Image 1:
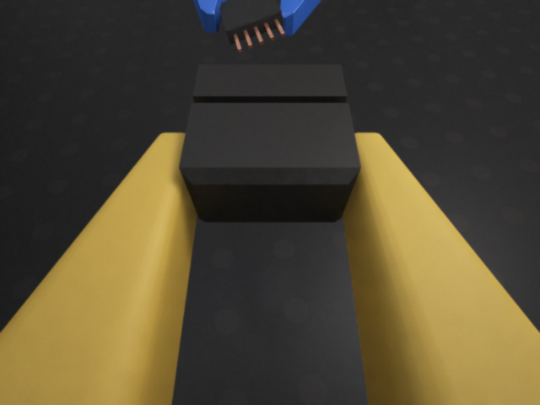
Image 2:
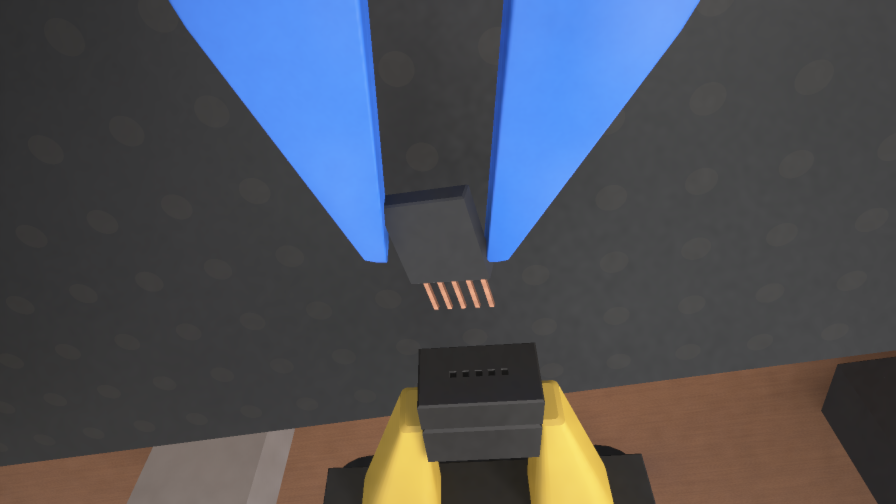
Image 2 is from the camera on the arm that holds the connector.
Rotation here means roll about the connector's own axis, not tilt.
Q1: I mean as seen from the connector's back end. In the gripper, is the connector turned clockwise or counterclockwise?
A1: clockwise

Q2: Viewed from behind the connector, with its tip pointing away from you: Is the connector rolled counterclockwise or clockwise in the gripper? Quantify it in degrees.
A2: clockwise, 14 degrees

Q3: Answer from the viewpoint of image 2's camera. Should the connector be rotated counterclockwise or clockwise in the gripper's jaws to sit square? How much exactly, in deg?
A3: counterclockwise, 14 degrees

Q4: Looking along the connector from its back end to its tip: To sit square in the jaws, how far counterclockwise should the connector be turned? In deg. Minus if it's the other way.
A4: 14
